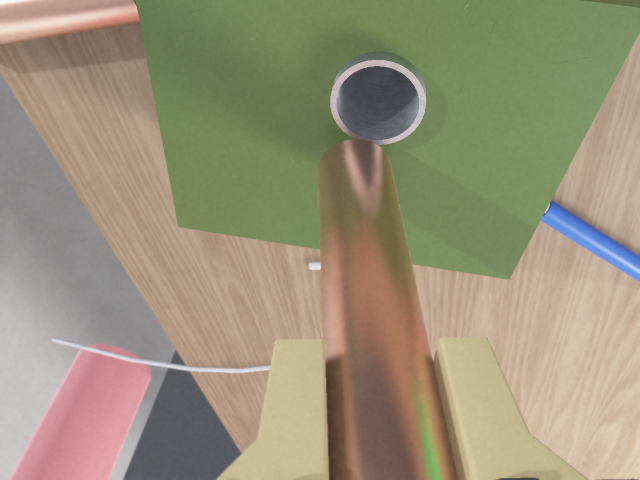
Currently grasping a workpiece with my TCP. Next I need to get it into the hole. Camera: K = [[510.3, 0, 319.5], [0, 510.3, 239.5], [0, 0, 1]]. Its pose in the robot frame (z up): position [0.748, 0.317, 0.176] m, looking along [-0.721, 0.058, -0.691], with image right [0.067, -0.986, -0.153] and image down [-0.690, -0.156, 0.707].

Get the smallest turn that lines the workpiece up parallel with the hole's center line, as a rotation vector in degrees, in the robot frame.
[-10, -3, 0]
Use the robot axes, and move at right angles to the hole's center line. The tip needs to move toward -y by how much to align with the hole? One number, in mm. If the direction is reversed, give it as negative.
3.6
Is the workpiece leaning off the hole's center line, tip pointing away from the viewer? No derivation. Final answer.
Yes
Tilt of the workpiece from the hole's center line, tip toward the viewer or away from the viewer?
Away
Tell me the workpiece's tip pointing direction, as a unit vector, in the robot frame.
[-0.06, 0.17, -0.98]
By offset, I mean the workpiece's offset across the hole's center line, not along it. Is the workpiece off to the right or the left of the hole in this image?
The left
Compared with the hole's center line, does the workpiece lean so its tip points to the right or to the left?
Left
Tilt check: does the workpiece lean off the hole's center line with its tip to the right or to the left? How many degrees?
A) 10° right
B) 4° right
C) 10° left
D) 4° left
C
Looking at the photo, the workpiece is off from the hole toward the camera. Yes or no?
No
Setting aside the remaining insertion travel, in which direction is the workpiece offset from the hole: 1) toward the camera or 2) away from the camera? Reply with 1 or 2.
2
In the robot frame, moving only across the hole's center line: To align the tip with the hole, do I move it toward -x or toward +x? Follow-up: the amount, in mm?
+x, 20.4 mm
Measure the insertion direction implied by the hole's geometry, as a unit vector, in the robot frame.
[0.00, 0.00, -1.00]
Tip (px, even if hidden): (353, 168)
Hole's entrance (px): (377, 105)
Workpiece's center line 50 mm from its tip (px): (369, 300)
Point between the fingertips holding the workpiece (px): (377, 372)
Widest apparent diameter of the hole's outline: 83 px
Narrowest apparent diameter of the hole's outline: 73 px
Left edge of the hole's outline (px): (336, 99)
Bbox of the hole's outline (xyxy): [336, 66, 419, 139]
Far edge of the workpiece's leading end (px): (350, 194)
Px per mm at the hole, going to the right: 3.8
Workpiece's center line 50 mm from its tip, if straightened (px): (330, 305)
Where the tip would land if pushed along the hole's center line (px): (354, 164)
